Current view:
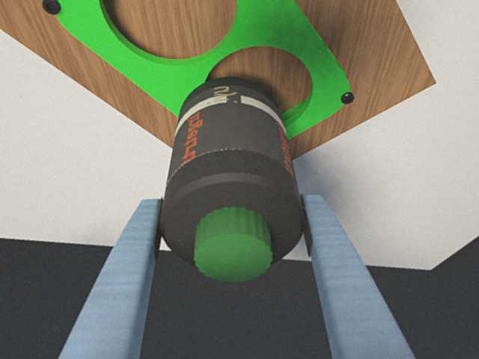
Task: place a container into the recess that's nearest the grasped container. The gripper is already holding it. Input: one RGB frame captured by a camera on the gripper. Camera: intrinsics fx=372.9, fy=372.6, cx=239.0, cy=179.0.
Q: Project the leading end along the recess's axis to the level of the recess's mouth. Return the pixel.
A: (230, 117)
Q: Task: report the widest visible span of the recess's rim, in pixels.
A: 111
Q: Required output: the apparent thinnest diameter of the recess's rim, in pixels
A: 88
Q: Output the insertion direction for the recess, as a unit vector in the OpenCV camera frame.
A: [-0.04, -0.78, 0.63]
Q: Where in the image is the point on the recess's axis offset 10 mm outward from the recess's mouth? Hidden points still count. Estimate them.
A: (259, 108)
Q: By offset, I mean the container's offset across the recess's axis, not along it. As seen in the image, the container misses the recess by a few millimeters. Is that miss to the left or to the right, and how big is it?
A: To the left, 15 mm
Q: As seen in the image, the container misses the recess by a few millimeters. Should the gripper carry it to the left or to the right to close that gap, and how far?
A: To the right, 15 mm
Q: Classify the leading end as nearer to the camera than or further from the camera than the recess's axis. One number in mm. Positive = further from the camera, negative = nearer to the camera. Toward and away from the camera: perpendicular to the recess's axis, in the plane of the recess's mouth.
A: 13
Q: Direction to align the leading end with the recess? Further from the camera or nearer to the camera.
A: Nearer
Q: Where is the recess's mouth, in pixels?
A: (257, 95)
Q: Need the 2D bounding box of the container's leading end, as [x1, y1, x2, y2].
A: [182, 78, 277, 160]
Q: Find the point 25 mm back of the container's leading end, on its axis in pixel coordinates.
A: (230, 151)
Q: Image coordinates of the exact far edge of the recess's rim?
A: (259, 135)
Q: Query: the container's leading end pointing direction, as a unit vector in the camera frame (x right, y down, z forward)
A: [-0.03, -0.64, 0.76]
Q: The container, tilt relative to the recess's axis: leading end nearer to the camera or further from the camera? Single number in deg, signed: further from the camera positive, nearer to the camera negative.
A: 10.8
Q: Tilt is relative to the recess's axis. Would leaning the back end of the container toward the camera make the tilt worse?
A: Yes
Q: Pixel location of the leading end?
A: (230, 123)
